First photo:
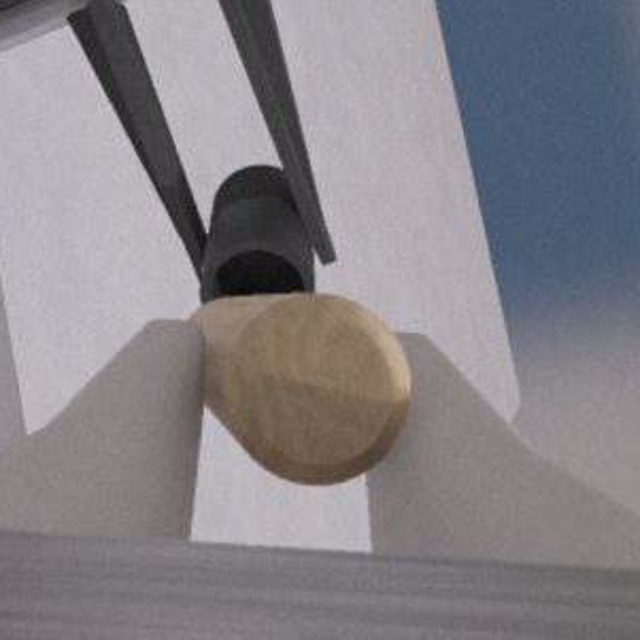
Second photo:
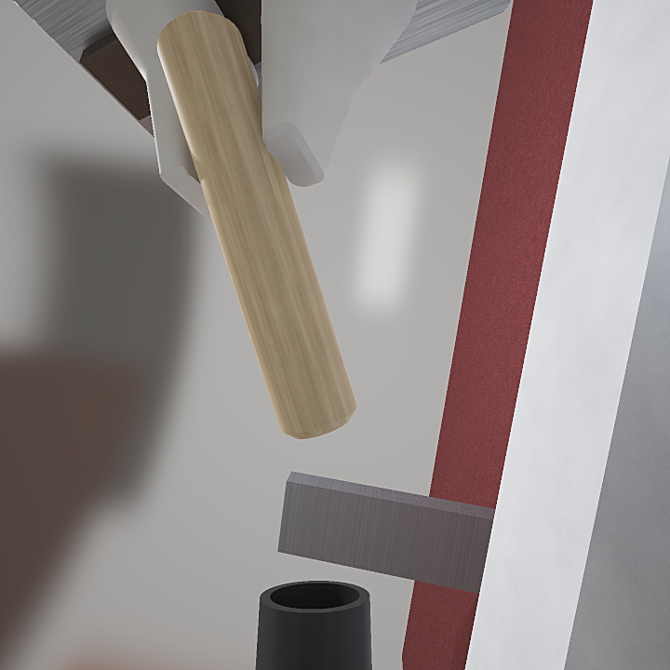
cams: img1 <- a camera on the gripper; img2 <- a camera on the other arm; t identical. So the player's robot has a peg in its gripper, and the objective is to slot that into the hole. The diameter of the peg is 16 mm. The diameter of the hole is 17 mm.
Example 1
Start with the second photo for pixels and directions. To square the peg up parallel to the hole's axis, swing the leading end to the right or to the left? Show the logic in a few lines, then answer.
Leading end at (321, 426)
50 mm back along its center line: (245, 184)
If it were straight, that would be at (324, 222)
The difference has a component of 70.5 px to the left
At about 4.52 px/mm, that's 70.5 / 4.52 = 15.6 mm
Its rear end leans asin(15.6 / 50) = 18° that way, so its leading end points to the right
Answer: left
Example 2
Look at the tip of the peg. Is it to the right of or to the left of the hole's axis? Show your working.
Leading end at (321, 426), hole at (315, 594)
Gap along the axis ≈ 30.5 mm
Pushed straight in, it lands at (320, 606)
Its miss has a component of 5.0 px to the right
Scale that way ≈ 5.52 px/mm
Offset = 5.0 / 5.52 = 0.9 mm
Answer: right
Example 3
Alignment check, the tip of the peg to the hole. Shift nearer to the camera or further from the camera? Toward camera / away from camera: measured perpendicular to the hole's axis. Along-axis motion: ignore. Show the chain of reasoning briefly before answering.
The second photo: leading end at (321, 426), hole at (315, 594)
The first photo: leading end at (229, 351), hole at (257, 293)
Let g be the gap along the axis, d the offset away from the second photo's camera, and s the offset to the right in the second photo
s ≈ 0.9 mm
In the second photo it looks 28.0 mm out along the axis: 0.97 g + 0.24 d = 28.0
In the first photo it looks 8.8 mm out along the axis: 0.46 g + 0.8 d + 0.38 s = 8.8
Solving: g = 30.6 mm, d = -7.0 mm
Answer: further
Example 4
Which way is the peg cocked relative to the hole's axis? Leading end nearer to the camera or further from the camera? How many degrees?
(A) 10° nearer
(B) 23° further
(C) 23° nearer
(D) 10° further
B
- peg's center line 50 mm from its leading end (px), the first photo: (274, 370)
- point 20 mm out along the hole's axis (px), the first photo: (254, 351)
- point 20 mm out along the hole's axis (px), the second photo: (316, 481)
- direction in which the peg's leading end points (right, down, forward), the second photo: [0.30, 0.95, 0.05]
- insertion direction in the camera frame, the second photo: [0.00, 0.94, -0.35]
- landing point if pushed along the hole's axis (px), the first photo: (237, 262)
